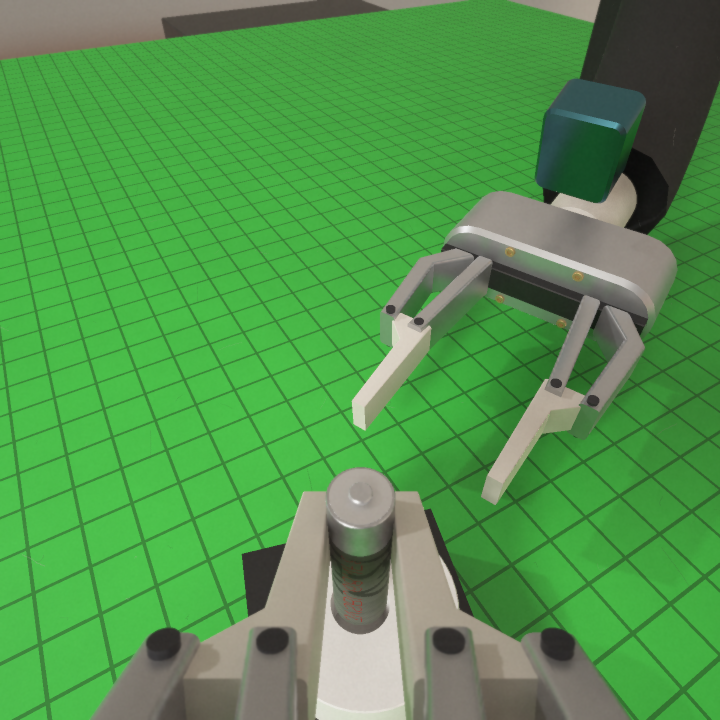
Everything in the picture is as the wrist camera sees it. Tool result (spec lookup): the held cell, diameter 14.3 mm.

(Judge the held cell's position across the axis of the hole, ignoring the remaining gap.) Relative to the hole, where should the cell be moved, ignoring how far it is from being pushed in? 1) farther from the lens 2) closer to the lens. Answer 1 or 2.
1
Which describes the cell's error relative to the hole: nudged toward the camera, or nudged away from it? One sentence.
It's nudged toward the camera.
